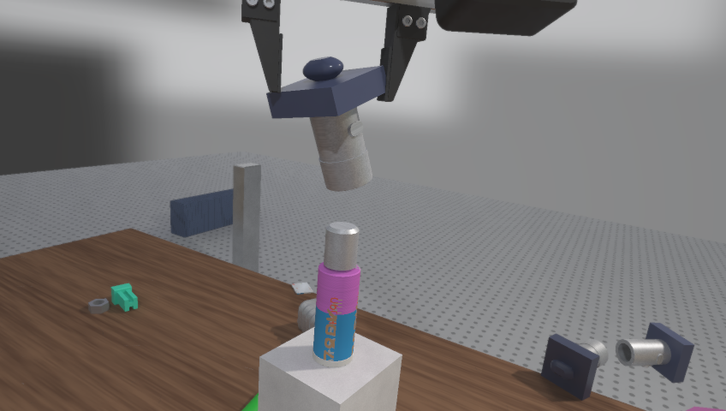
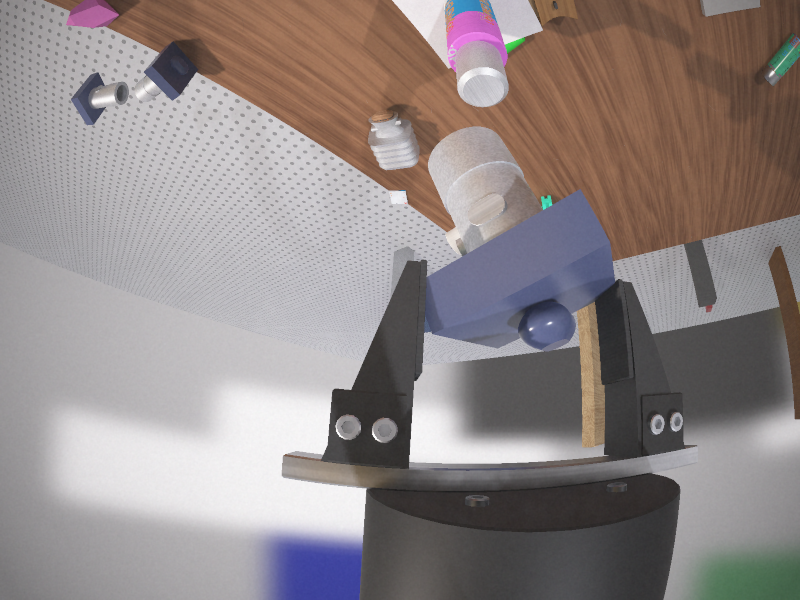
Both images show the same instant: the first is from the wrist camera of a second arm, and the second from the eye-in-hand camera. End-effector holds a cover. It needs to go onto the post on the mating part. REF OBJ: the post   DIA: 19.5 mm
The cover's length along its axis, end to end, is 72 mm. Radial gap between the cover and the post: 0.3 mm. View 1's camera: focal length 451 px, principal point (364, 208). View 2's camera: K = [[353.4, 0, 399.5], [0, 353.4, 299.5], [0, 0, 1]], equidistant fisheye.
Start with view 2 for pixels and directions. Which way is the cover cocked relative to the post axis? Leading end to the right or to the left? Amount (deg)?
Left, 19°

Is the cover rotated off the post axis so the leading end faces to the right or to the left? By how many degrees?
Left, 19°

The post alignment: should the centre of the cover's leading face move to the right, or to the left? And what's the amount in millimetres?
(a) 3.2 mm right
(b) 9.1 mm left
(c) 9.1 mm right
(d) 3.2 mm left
c

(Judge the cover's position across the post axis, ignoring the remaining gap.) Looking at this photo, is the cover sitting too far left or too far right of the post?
It's sitting too far left.

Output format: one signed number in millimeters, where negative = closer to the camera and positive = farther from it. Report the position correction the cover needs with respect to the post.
-12.2

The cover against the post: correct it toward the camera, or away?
toward the camera
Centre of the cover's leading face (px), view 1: (349, 181)
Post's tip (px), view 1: (342, 225)
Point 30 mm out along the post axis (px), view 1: (346, 175)
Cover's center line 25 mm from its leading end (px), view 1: (340, 142)
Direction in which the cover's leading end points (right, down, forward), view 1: [0.20, 0.89, 0.41]
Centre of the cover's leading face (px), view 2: (465, 157)
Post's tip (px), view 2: (483, 90)
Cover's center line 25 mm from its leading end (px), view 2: (493, 209)
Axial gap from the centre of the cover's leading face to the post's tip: 23.5 mm
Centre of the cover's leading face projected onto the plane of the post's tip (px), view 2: (463, 116)
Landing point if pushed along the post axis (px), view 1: (346, 218)

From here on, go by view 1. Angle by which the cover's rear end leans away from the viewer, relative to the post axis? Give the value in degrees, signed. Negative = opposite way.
-10

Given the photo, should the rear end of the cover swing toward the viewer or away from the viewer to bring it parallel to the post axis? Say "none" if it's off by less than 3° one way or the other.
Away

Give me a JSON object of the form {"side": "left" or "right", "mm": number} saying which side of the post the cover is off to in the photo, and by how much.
{"side": "right", "mm": 1.7}

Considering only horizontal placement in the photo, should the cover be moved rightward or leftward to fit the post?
It should be moved leftward.
